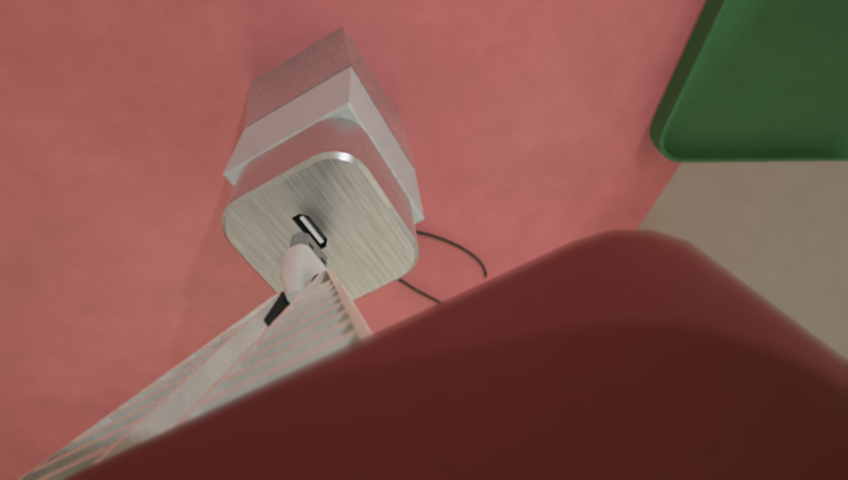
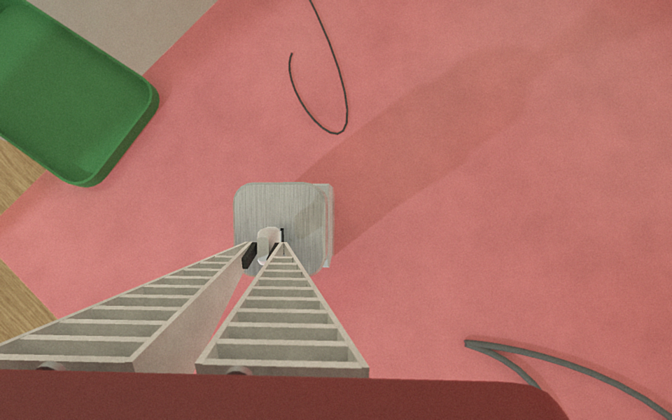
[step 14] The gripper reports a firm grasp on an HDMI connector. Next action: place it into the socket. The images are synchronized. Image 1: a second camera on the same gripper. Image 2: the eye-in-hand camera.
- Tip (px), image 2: (276, 241)
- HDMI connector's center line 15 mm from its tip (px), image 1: (307, 279)
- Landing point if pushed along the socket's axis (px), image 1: (313, 233)
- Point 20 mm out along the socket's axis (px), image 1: (306, 269)
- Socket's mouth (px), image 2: (279, 241)
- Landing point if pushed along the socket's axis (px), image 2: (279, 239)

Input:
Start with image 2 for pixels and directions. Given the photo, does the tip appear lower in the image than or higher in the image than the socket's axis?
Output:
Higher

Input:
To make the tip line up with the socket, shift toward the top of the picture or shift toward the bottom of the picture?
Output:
Down
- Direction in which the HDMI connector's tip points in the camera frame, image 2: [0.03, -0.06, 1.00]
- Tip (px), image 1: (311, 248)
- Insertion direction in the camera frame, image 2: [0.03, -0.06, 1.00]
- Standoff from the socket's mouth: 8.2 mm
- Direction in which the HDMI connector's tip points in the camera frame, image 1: [-0.10, -0.55, 0.83]
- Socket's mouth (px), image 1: (311, 231)
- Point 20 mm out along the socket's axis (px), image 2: (270, 246)
